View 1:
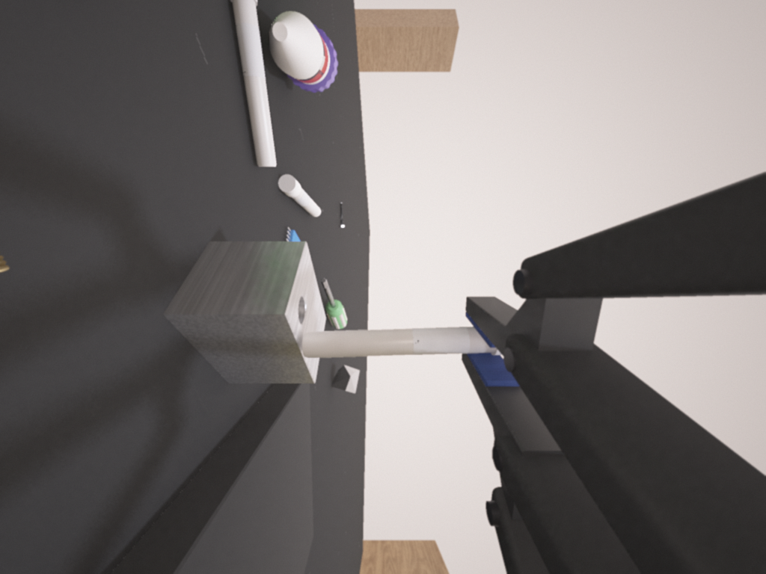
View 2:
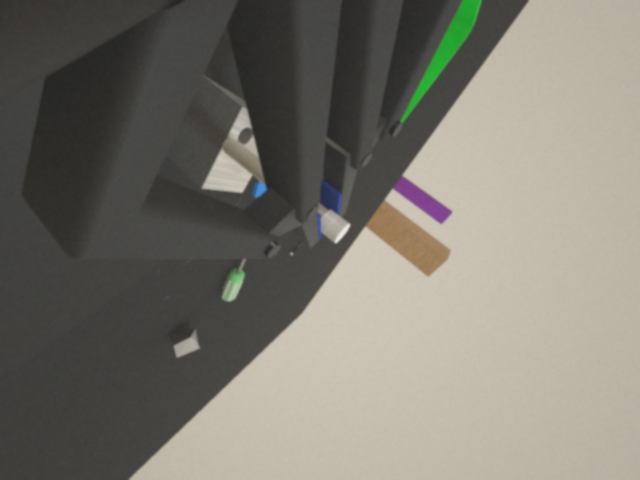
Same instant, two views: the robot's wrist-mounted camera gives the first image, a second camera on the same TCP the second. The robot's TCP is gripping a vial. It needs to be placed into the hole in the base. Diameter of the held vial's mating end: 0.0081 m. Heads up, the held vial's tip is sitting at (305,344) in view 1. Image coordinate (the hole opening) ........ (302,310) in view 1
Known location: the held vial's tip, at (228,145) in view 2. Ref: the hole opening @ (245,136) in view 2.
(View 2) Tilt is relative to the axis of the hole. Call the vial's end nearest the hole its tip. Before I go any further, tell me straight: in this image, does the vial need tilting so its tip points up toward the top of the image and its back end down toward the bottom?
Yes
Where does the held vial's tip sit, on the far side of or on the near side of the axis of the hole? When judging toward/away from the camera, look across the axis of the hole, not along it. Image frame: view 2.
Near side
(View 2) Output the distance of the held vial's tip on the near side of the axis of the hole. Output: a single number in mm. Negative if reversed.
7
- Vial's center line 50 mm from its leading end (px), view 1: (465,339)
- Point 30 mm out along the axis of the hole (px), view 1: (397,310)
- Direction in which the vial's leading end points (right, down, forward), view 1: [-1.00, 0.03, 0.01]
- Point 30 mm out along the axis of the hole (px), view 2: (289,171)
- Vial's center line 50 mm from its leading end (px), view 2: (309,208)
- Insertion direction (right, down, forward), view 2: [-0.74, -0.64, 0.23]
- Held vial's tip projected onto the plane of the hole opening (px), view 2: (227,143)
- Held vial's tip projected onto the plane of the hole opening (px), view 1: (301,344)
